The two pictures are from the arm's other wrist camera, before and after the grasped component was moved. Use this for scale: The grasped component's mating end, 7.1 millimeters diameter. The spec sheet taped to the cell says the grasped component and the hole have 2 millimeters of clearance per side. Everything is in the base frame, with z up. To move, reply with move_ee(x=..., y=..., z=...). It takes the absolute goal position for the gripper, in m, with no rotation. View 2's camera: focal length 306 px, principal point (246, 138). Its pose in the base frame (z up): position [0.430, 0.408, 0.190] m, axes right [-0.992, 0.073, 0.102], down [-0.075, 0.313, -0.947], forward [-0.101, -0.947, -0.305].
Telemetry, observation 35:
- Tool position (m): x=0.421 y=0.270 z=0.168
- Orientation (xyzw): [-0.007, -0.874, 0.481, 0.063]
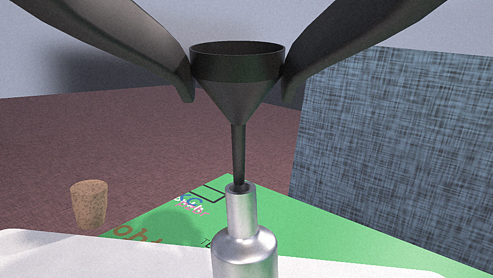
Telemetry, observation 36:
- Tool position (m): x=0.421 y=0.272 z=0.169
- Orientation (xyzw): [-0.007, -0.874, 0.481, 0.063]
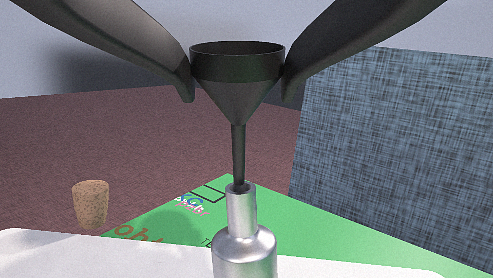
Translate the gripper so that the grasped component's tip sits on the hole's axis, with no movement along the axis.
move_ee(x=0.421, y=0.274, z=0.169)
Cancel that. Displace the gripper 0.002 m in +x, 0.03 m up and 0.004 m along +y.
move_ee(x=0.423, y=0.276, z=0.199)
